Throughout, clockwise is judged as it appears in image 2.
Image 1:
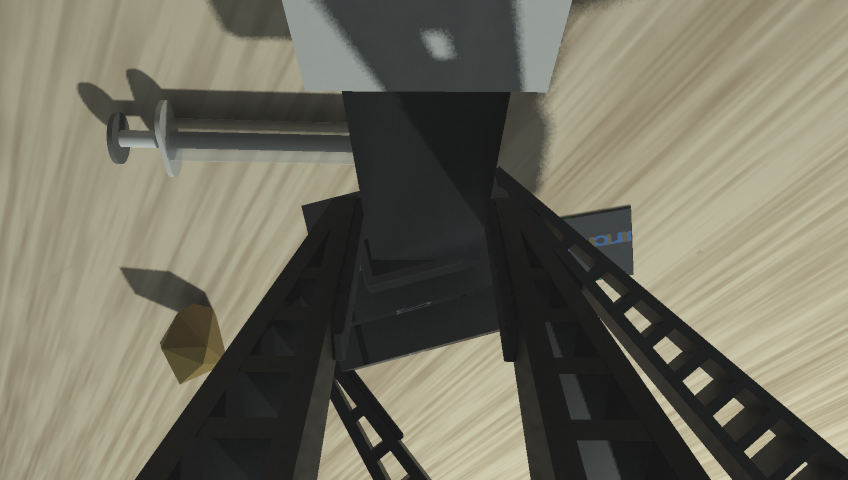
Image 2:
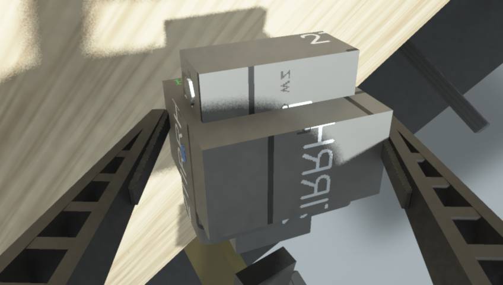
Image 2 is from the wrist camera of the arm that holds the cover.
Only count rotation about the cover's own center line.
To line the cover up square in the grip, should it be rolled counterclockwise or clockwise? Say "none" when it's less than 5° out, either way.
clockwise

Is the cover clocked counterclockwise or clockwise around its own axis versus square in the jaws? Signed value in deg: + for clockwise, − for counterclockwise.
-24

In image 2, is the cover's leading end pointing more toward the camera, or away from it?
away
